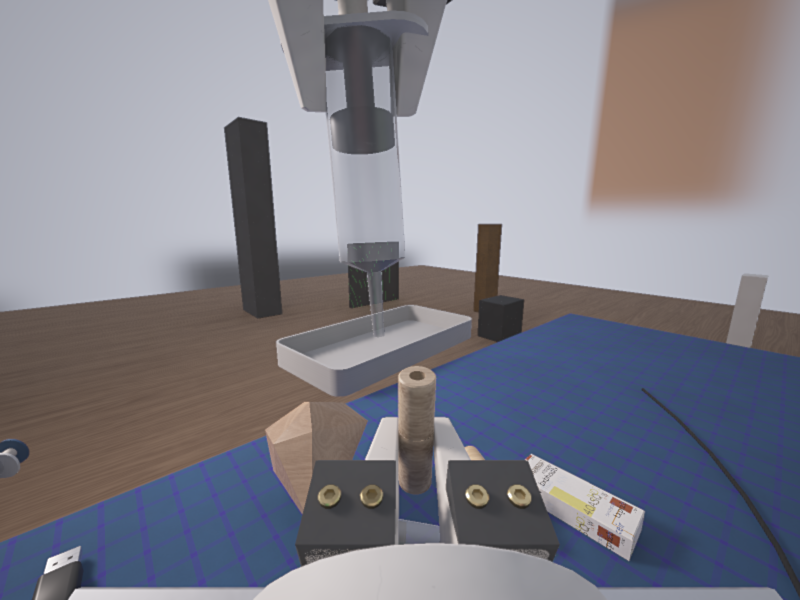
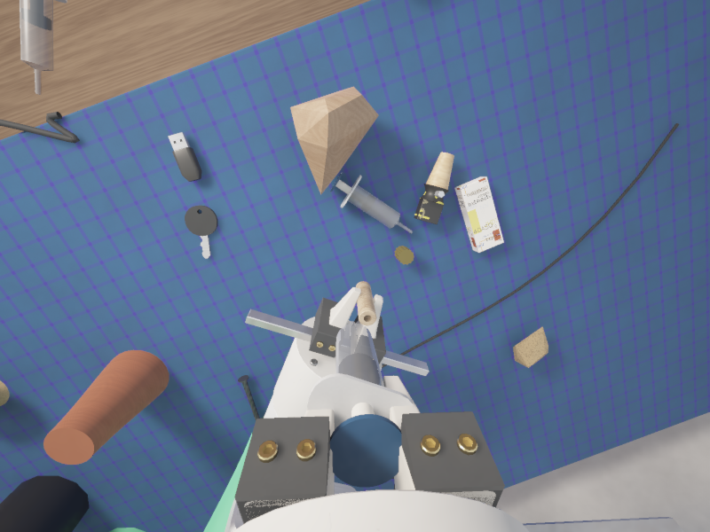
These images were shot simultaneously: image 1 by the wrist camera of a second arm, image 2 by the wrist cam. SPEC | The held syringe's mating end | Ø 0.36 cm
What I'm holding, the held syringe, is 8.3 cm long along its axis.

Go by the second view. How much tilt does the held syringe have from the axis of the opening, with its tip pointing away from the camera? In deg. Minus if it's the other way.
12
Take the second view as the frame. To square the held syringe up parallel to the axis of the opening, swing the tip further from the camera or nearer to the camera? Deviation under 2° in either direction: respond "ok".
Nearer
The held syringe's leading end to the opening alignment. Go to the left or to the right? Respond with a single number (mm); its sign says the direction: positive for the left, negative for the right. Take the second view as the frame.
-9
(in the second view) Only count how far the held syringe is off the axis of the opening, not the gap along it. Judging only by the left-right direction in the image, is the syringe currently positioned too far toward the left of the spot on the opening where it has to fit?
Yes
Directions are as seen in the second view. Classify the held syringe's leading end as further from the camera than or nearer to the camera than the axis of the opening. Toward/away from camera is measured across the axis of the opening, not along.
Nearer
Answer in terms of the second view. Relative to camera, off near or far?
Near
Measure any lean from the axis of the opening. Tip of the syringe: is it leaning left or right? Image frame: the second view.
Left.
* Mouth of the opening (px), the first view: (417, 375)
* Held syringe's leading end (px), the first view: (379, 335)
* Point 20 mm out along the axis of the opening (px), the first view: (418, 306)
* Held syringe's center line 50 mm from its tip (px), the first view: (362, 128)
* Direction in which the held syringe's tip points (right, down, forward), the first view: [0.07, 0.98, 0.17]
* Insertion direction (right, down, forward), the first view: [0.00, 0.93, 0.36]
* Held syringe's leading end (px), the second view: (352, 323)
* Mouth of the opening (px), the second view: (367, 318)
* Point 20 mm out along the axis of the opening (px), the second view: (371, 340)
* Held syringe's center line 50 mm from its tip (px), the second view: (358, 377)
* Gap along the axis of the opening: 12 mm
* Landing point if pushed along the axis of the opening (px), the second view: (351, 311)
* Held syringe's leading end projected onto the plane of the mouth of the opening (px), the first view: (379, 373)
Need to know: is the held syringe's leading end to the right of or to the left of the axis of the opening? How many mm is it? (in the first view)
Left, 10 mm
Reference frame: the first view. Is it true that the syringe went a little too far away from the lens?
Yes
